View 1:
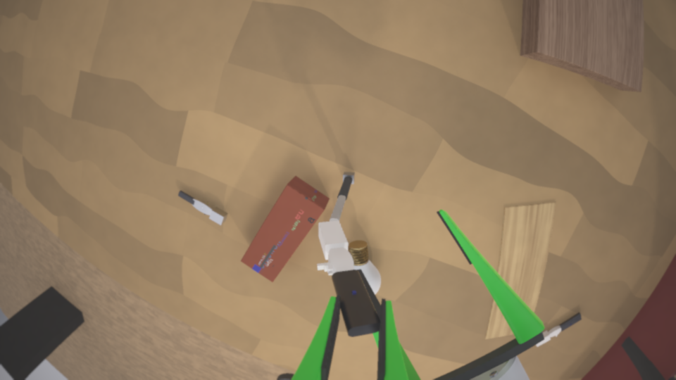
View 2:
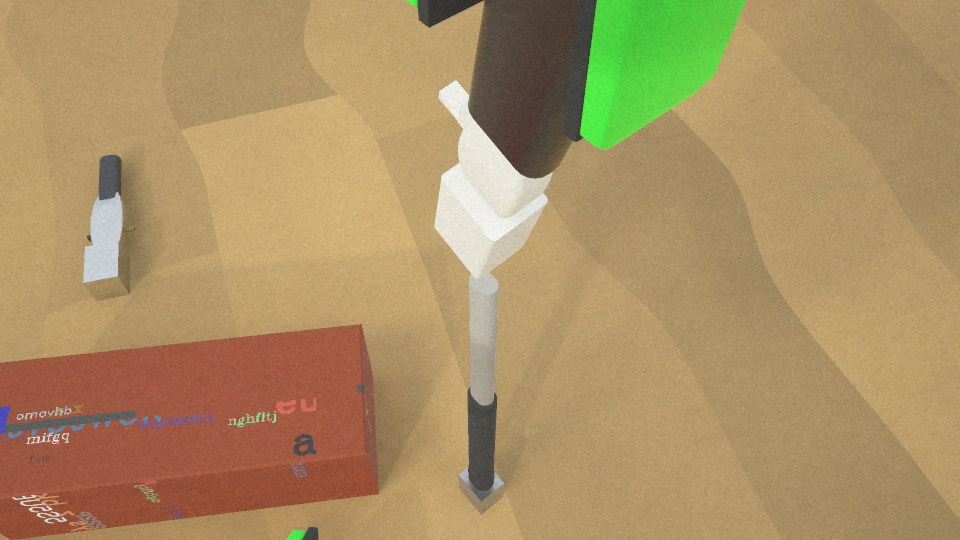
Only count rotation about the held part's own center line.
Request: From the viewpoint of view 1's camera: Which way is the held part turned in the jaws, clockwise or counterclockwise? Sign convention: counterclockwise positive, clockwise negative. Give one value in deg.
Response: -2
